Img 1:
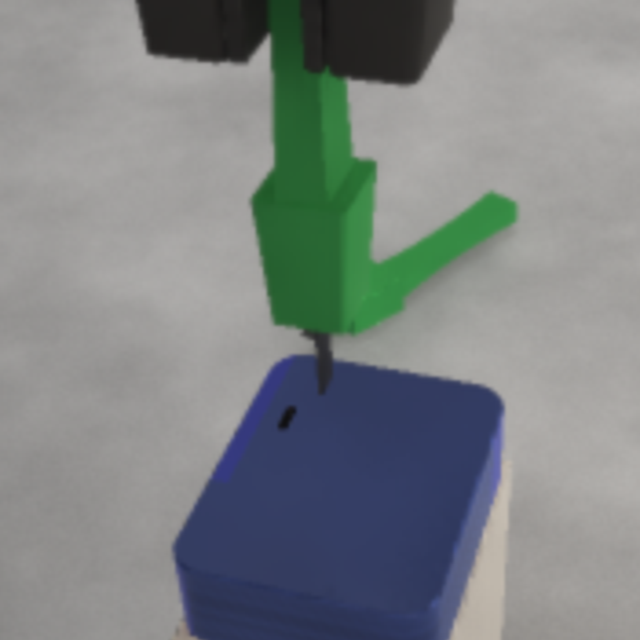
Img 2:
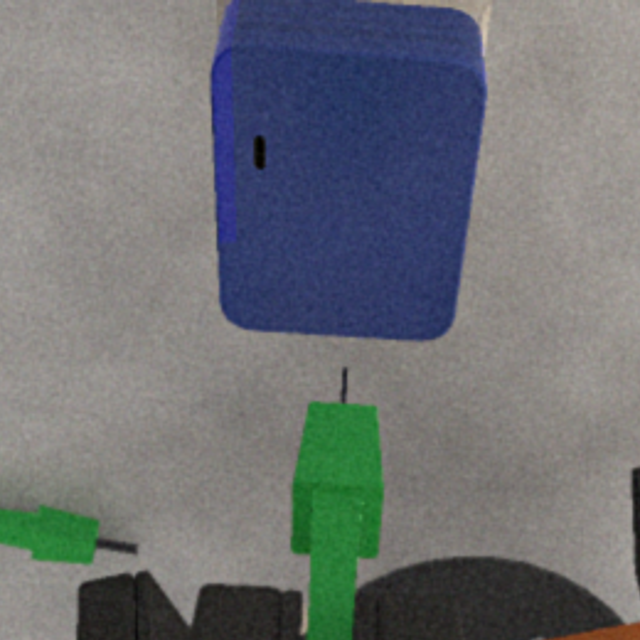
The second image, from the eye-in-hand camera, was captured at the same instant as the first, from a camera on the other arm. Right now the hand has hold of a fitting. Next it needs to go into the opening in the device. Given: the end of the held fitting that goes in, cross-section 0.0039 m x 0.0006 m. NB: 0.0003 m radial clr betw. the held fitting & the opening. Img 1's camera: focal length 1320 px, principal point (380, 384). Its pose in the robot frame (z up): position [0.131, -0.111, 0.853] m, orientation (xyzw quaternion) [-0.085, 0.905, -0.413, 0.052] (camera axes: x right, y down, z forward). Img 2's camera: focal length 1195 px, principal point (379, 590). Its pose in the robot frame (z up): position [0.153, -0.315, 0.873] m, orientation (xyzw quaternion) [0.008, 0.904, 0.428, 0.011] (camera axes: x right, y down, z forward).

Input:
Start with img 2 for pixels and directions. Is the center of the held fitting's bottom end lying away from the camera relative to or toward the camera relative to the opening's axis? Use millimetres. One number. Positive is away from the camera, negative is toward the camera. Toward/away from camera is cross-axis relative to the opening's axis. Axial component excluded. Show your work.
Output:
Img 2: tip at (344, 378), opening at (259, 152)
Img 1: tip at (325, 384), opening at (287, 417)
Let g be the gap along the axis, d the offset away from img 2's camera, and s the offset to the right in img 2
s ≈ 13.0 mm
In img 2 it looks 24.1 mm out along the axis: 0.52 g + 0.85 d - 0.07 s = 24.1
In img 1 it looks 3.2 mm out along the axis: 0.74 g - 0.6 d - 0.3 s = 3.2
Solving: g = 22.4 mm, d = 15.7 mm
Answer: 15.7
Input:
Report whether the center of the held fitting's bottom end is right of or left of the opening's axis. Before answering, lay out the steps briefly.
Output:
Tip at (344, 378), opening at (259, 152)
Gap along the axis ≈ 22.3 mm
Pushed straight in, it lands at (349, 270)
Its miss has a component of 100.0 px right
Scale that way ≈ 7.7 px/mm
Offset = 100.0 / 7.7 = 13.0 mm
Answer: right
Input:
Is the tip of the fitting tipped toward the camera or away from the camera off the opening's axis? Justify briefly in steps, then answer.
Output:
Tip at (344, 378)
30 mm back along its center line: (334, 551)
If it were straight, that would be at (336, 561)
The difference has a component of 10.0 px toward the camera
At about 6.1 px/mm, that's 10.0 / 6.1 = 1.6 mm
Its tail end leans asin(1.6 / 30) = 3° that way, so its tip points away from the camera
Answer: away
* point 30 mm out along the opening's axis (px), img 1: (269, 229)
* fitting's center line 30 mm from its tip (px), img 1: (312, 138)
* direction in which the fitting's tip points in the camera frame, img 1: [0.02, 0.79, 0.61]
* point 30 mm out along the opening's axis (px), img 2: (238, 301)
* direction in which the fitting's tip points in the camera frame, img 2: [0.02, -0.74, 0.68]
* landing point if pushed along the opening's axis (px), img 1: (335, 523)
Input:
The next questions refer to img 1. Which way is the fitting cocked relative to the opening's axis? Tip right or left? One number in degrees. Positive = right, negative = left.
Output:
-1
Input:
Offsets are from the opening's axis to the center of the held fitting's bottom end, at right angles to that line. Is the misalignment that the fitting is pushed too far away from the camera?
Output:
No
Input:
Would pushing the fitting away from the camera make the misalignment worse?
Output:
No
